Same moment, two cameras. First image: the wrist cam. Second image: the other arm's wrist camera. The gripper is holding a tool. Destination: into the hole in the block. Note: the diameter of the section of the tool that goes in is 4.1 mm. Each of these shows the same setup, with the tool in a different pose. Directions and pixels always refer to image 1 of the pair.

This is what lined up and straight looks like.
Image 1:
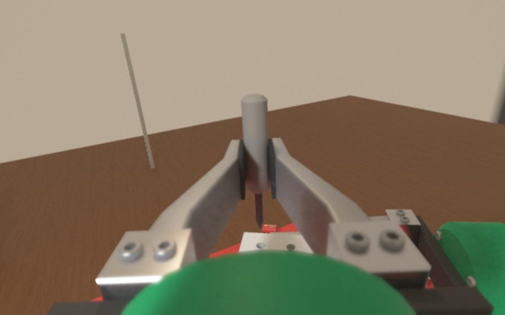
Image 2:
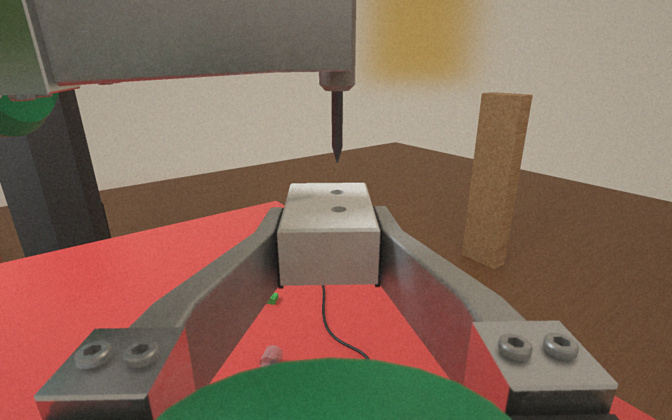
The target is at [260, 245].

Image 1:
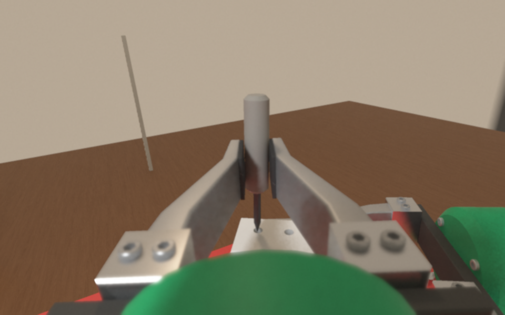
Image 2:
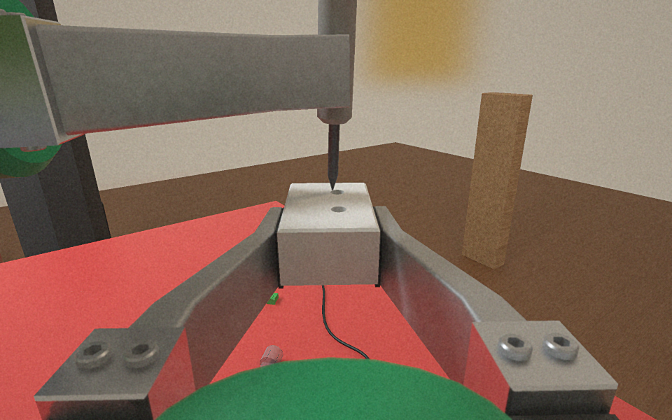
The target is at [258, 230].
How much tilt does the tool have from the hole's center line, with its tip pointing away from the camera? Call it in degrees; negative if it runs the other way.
-2
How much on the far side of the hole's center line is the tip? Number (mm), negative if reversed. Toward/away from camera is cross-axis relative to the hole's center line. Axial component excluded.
-1.9
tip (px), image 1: [257, 231]
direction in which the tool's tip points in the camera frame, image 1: [0.01, 0.94, 0.35]

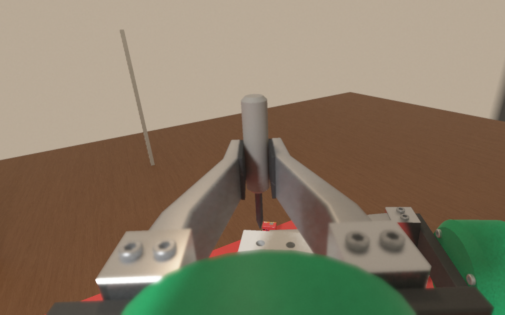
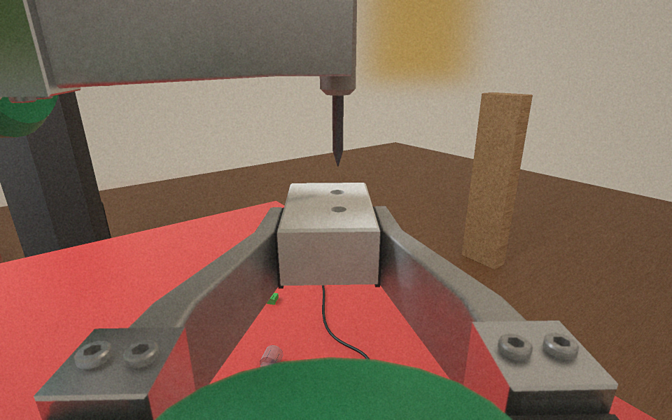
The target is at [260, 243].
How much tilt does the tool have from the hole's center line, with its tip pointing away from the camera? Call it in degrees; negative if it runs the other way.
0
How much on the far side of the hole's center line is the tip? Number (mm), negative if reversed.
0.2
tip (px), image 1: [260, 228]
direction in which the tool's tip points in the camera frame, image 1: [0.05, 0.92, 0.40]

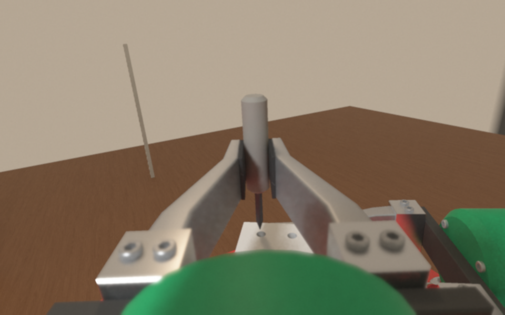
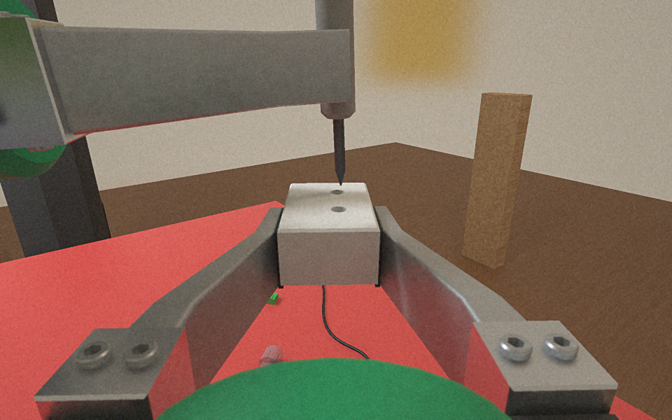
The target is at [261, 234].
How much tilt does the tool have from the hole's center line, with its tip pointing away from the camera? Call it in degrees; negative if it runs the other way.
2
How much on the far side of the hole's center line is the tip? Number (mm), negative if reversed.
1.5
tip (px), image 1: [260, 229]
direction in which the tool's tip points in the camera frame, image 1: [0.05, 0.92, 0.39]

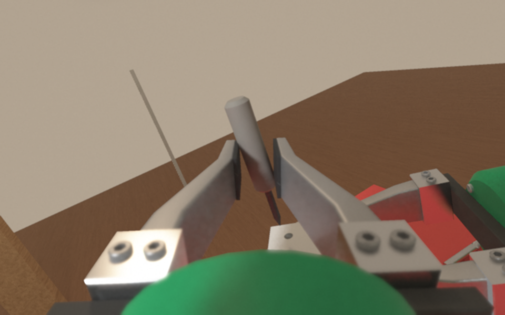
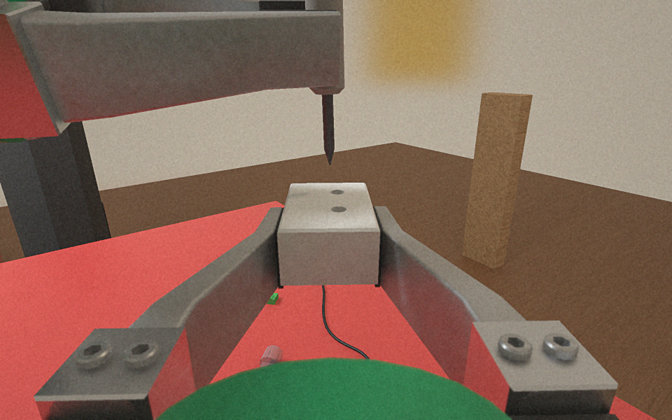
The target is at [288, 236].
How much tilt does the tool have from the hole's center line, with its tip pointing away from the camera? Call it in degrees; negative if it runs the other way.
1
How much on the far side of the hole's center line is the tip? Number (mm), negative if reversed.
-2.2
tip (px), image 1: [280, 225]
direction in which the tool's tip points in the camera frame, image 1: [0.31, 0.87, 0.38]

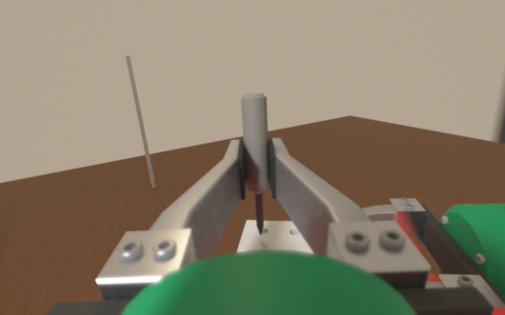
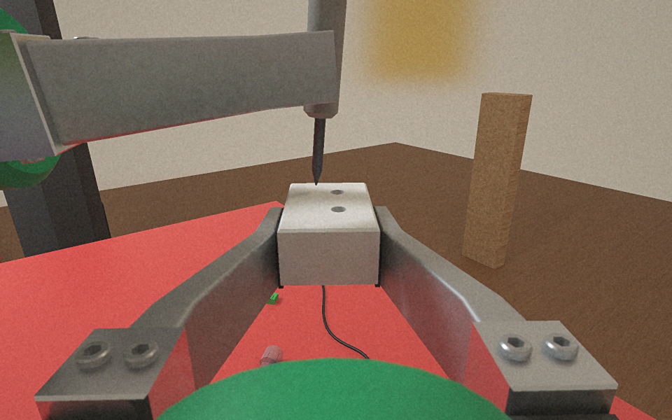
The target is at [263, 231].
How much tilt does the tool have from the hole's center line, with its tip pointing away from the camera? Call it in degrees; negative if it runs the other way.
-5
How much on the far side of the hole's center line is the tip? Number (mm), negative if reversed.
-8.1
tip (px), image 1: [260, 235]
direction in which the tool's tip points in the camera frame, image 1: [0.05, 0.97, 0.24]
